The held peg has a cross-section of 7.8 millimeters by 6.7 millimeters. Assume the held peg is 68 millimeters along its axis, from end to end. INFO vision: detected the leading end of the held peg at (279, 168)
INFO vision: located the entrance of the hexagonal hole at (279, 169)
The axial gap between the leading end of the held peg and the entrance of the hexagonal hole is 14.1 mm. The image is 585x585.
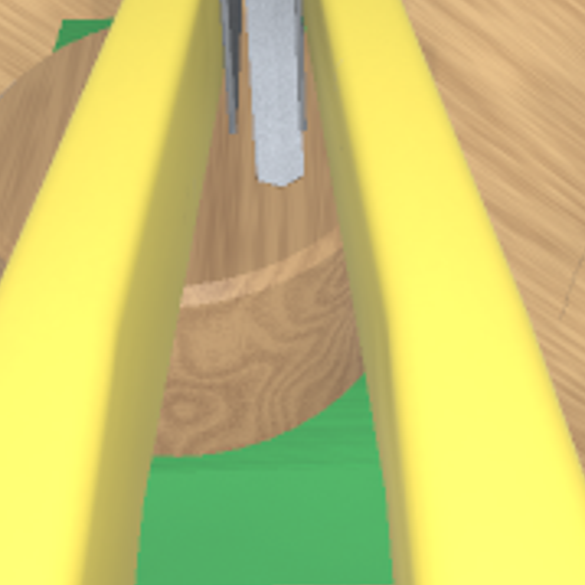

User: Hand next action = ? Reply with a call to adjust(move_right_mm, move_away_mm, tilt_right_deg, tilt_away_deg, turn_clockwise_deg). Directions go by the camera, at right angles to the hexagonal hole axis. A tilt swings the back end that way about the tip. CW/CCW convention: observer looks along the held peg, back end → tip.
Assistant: adjust(0.0, 15.4, 0, 0, 8)
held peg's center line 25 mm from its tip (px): (272, 28)
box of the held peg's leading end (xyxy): [255, 151, 303, 186]
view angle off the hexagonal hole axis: 48°
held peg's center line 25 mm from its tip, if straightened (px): (272, 28)
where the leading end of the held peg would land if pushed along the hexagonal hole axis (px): (282, 239)
